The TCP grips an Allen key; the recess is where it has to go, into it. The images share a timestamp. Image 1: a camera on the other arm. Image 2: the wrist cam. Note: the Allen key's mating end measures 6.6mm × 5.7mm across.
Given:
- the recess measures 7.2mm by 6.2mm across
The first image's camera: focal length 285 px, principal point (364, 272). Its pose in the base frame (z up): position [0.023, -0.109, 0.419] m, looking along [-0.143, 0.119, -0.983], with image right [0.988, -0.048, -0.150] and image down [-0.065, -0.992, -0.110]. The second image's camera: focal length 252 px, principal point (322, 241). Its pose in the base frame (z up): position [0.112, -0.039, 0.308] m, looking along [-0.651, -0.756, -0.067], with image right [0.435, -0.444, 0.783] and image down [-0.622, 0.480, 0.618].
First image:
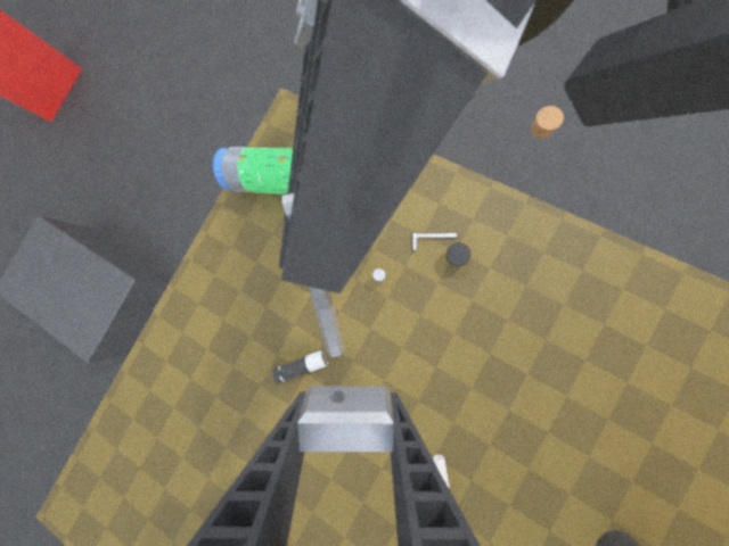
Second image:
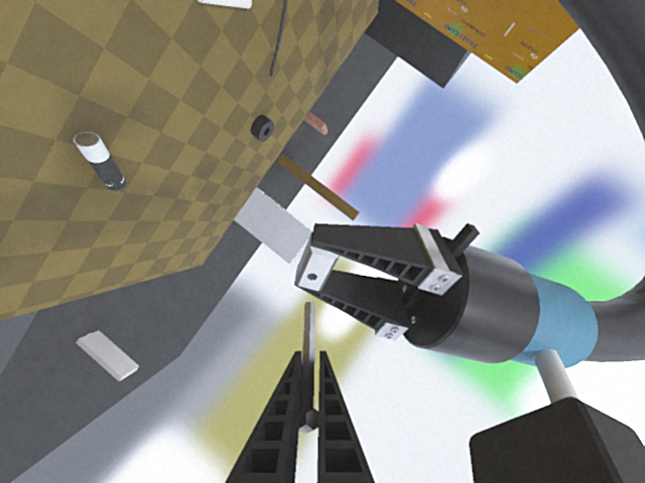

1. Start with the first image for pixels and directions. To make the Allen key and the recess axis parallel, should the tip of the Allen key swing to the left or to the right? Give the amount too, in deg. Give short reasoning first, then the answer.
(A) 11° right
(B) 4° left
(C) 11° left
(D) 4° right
Tip at (336, 352)
50 mm back along its center line: (300, 219)
If it were straight, that would be at (332, 213)
The difference has a component of 31.1 px to the left
At about 3.33 px/mm, that's 31.1 / 3.33 = 9.3 mm
Its back end leans asin(9.3 / 50) = 11° that way, so its tip points to the right
Answer: C
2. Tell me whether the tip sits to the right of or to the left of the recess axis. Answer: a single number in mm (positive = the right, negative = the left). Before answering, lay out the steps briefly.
Tip at (336, 352), recess at (337, 396)
Gap along the axis ≈ 20.3 mm
Pushed straight in, it lands at (337, 396)
Its miss has a component of 0.3 px to the left
Scale that way ≈ 2.59 px/mm
Offset = 0.3 / 2.59 = 0.1 mm
Answer: -0.1
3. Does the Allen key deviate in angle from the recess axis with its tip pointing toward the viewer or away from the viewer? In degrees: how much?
5° away
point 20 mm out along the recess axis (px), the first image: (336, 352)
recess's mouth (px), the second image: (312, 276)
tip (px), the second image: (310, 303)
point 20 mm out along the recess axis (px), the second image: (310, 303)
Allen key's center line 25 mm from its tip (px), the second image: (308, 350)
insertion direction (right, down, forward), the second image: [0.03, -0.62, 0.78]
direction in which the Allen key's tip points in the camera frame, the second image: [0.00, -0.76, 0.65]
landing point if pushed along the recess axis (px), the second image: (312, 276)
